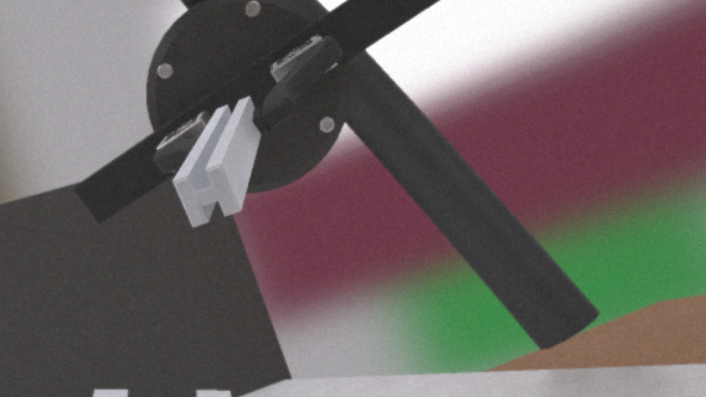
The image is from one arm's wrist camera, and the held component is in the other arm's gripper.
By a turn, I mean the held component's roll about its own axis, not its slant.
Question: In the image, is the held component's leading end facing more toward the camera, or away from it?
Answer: Toward
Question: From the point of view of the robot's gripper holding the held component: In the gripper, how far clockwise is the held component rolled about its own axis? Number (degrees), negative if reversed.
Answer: -12
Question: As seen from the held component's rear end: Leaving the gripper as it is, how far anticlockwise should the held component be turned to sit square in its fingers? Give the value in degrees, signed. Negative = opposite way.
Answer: -12
